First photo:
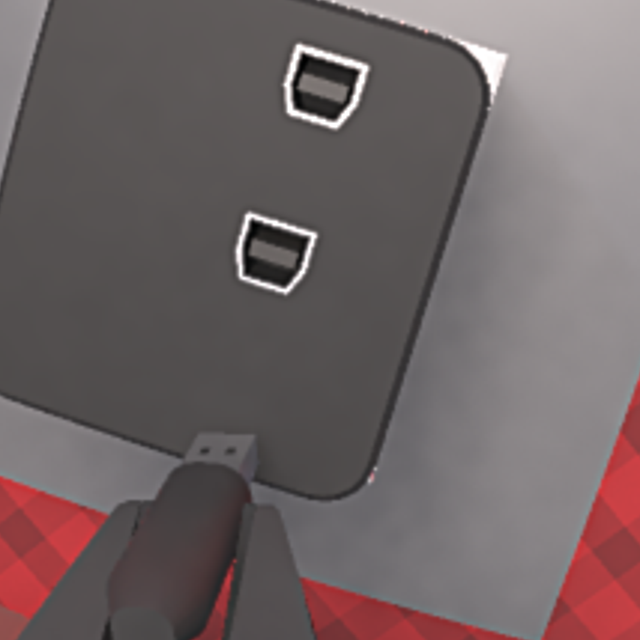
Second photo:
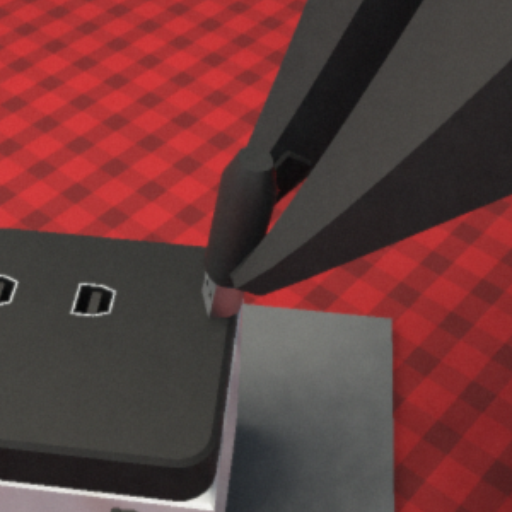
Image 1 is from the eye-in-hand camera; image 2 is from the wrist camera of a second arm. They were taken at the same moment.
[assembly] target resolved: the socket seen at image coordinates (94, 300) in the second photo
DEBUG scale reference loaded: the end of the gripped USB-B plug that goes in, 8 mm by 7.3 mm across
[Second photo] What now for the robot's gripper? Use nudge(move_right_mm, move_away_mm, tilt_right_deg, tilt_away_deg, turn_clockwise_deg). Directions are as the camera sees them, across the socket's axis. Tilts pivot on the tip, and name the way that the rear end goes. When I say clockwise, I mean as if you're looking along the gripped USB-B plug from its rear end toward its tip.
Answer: nudge(-28.7, 4.1, -8, 2, 19)
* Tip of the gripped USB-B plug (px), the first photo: (229, 457)
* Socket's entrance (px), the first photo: (272, 254)
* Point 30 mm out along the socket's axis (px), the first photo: (229, 297)
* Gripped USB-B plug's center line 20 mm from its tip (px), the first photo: (194, 527)
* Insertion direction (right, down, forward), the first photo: [-0.01, -0.15, 0.99]
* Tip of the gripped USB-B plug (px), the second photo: (220, 304)
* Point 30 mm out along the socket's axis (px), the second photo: (80, 202)
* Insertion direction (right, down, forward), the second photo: [0.00, 0.65, 0.76]
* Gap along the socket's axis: 0.07 cm
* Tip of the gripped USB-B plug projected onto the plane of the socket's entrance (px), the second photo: (220, 306)
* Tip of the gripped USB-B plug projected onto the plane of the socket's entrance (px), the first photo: (230, 455)
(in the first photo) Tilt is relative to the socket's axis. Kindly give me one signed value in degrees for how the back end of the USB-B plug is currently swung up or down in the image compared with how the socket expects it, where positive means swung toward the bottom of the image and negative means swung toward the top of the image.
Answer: +7°
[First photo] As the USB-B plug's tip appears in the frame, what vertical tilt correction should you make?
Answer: Tip tilted down
